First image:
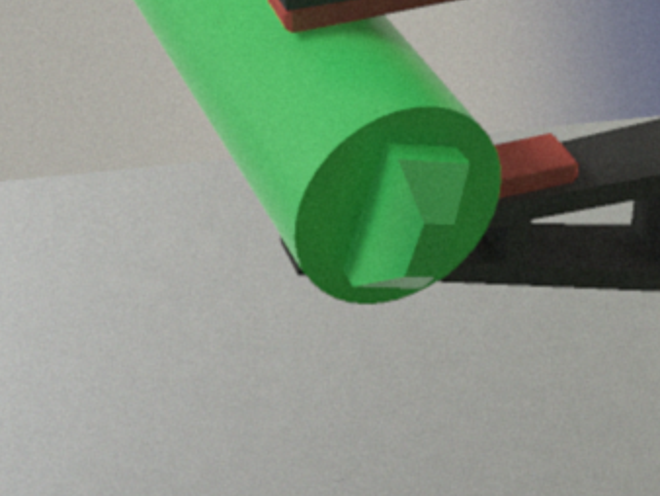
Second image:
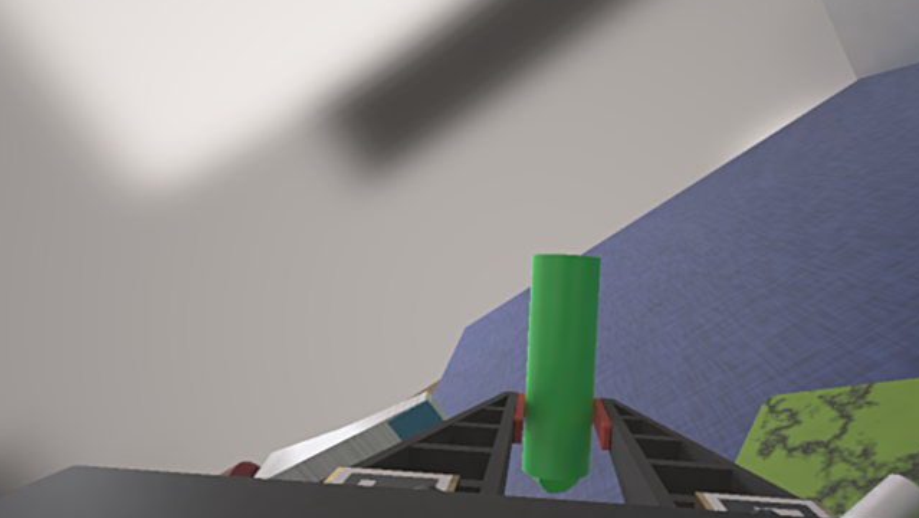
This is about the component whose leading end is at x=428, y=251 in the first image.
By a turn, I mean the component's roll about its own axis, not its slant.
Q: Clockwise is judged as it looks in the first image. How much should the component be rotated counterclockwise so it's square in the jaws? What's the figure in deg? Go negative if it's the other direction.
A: 18.5
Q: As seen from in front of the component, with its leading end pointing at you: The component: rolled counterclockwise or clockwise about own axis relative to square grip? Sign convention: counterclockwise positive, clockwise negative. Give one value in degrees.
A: -18.5
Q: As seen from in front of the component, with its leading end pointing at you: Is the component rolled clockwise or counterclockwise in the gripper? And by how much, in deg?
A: Clockwise, 18.5°
